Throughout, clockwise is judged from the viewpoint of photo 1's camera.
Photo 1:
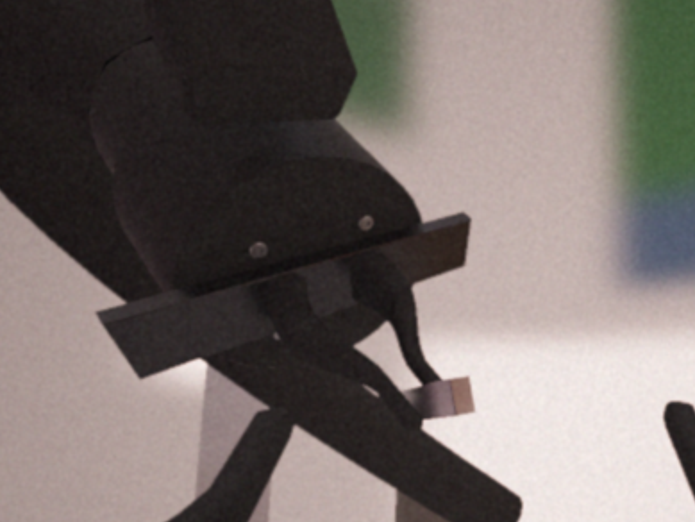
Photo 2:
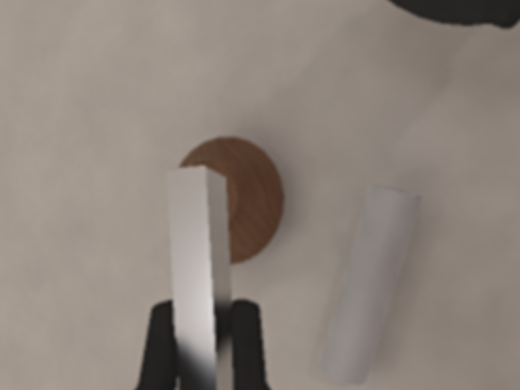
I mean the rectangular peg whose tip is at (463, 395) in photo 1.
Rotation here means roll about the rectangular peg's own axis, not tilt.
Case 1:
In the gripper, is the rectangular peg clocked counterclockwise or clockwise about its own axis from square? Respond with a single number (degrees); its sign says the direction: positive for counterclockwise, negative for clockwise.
-17
